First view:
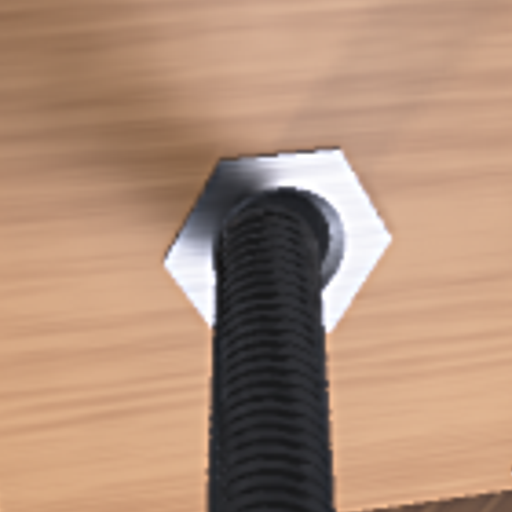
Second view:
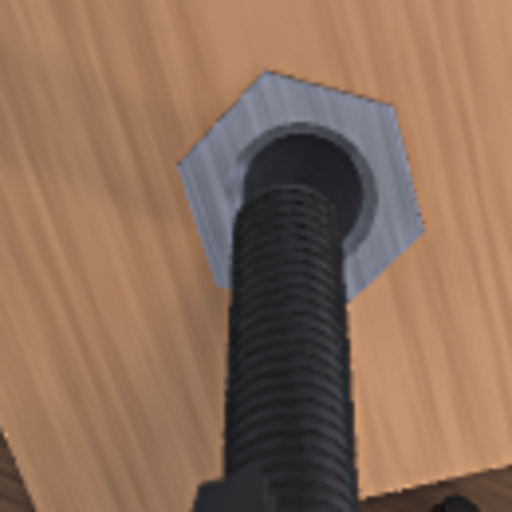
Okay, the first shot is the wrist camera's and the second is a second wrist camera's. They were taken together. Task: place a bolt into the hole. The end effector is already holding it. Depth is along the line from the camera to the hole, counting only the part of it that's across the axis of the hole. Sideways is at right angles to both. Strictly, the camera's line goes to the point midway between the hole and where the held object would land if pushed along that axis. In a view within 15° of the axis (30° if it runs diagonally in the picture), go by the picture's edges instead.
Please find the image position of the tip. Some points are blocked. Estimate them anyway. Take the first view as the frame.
(267, 249)

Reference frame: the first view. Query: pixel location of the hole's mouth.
(279, 250)

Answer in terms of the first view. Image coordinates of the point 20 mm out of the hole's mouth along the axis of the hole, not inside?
(310, 321)

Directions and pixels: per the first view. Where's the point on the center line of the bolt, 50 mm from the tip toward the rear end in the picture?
(270, 456)

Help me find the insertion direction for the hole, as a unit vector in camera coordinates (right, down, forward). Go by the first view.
[-0.24, -0.69, 0.68]

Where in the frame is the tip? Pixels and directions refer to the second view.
(287, 230)

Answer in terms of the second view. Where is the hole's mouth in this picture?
(301, 199)

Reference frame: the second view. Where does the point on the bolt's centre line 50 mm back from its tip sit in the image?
(289, 453)

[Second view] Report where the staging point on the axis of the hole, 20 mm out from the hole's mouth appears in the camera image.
(293, 247)

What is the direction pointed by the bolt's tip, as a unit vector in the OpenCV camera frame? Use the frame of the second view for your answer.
[-0.02, -0.71, 0.70]

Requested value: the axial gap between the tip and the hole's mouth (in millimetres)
3.6 mm

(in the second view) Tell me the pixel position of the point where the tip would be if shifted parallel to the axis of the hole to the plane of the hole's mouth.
(288, 222)

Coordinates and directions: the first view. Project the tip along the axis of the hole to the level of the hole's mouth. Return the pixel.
(262, 237)

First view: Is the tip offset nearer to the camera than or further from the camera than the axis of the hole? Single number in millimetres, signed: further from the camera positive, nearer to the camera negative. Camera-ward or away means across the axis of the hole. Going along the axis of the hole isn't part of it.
-3.5

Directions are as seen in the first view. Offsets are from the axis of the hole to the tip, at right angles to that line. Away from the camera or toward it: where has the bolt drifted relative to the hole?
Toward it

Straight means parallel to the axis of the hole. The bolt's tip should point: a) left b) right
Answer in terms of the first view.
a

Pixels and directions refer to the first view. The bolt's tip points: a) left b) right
b

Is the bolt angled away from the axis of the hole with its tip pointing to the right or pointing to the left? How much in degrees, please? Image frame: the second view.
Left, 5.8°

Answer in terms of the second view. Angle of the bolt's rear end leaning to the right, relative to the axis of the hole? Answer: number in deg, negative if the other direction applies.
5.8

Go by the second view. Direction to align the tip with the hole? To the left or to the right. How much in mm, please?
Right, 1.2 mm

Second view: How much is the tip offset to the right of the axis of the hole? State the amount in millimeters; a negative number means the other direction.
-1.2
